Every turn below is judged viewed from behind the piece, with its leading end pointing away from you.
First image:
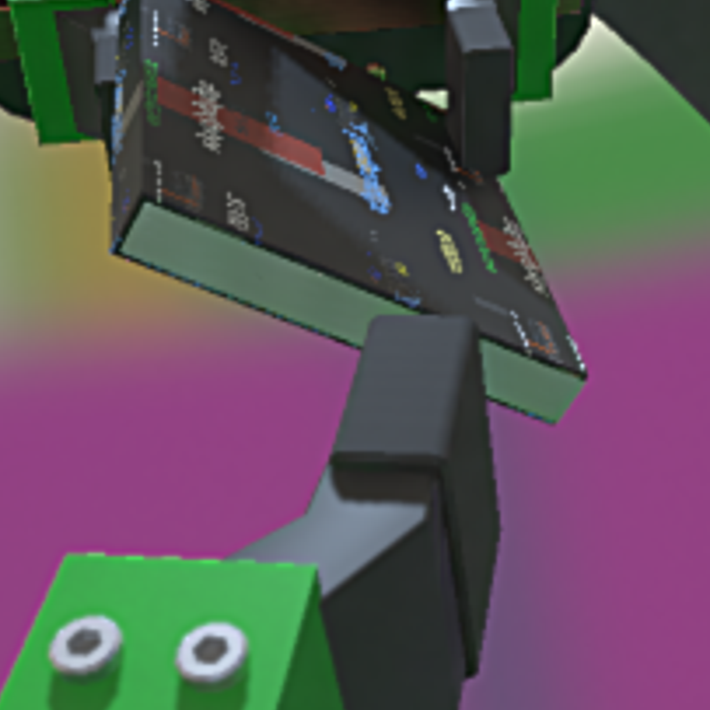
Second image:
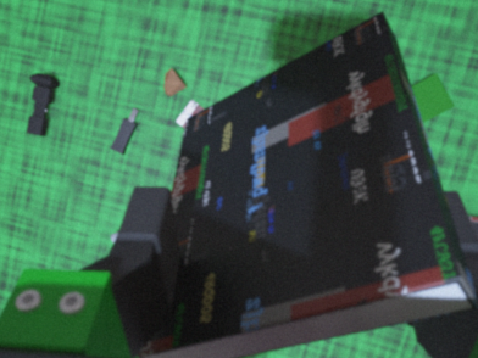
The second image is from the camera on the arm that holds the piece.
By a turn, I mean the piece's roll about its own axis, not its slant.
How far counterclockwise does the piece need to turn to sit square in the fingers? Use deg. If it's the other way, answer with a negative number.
-31.6
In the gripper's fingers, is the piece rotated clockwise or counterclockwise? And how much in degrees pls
counterclockwise, 31.6°
